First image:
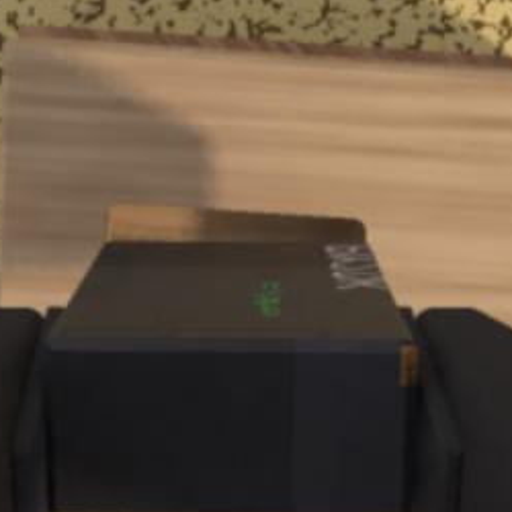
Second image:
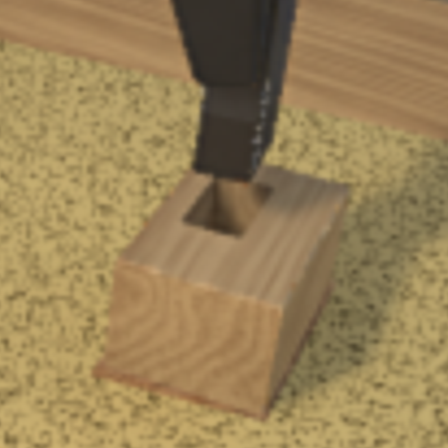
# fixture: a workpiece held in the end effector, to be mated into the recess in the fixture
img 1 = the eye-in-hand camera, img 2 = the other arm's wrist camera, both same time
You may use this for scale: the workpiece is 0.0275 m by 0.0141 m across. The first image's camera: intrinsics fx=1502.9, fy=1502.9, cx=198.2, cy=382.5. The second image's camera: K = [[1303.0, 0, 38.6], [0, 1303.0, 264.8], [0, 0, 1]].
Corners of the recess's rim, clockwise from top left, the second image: (217, 172), (275, 187), (241, 239), (179, 222)
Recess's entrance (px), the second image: (228, 204)
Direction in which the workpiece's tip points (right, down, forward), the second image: [-0.07, 0.87, 0.50]
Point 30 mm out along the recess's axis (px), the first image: (243, 335)
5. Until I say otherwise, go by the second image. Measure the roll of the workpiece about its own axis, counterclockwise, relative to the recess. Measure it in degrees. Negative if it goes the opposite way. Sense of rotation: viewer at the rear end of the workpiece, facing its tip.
4
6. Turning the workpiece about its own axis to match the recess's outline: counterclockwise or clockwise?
Clockwise
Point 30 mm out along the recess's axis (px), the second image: (246, 92)
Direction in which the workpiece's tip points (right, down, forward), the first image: [0.04, -0.25, 0.97]
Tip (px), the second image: (233, 157)
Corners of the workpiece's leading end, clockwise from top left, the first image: (110, 247), (362, 249), (359, 367), (112, 365)
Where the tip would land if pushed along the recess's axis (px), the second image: (226, 203)
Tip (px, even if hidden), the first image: (236, 307)
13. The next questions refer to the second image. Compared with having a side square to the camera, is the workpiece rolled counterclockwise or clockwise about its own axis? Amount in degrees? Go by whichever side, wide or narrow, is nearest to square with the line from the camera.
Clockwise, 10°
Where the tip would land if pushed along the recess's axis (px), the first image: (232, 286)
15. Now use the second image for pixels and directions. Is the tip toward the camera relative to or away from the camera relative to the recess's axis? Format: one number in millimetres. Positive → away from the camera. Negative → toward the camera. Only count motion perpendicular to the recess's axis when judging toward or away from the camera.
0.2
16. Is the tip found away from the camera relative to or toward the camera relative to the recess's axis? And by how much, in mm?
Away, 0.2 mm
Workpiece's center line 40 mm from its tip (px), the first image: (229, 411)
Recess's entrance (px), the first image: (232, 280)
